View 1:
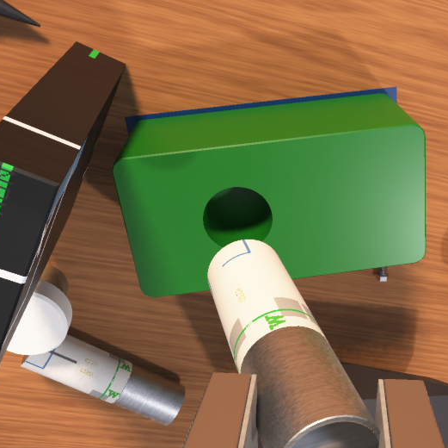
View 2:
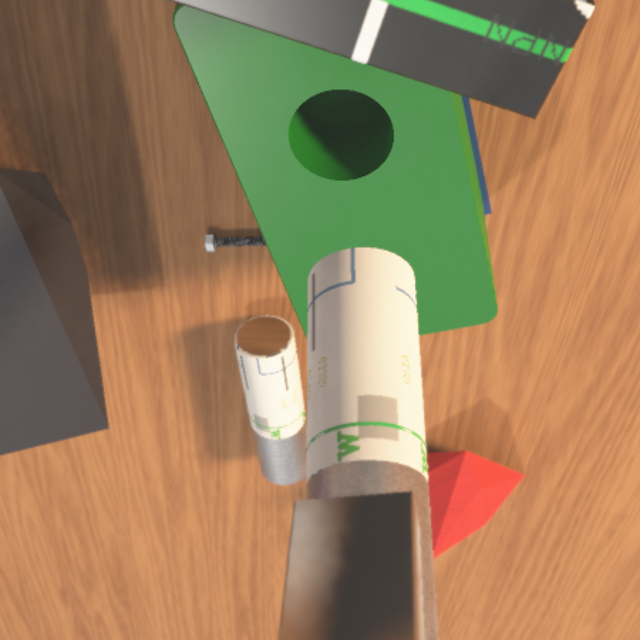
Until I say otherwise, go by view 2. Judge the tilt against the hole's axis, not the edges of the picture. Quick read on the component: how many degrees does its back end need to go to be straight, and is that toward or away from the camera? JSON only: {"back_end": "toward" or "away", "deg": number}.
{"back_end": "toward", "deg": 11}
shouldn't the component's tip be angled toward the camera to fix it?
no
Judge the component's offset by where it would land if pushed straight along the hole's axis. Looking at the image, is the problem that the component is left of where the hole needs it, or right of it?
It's right of it.
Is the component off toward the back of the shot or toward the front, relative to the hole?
Toward the back
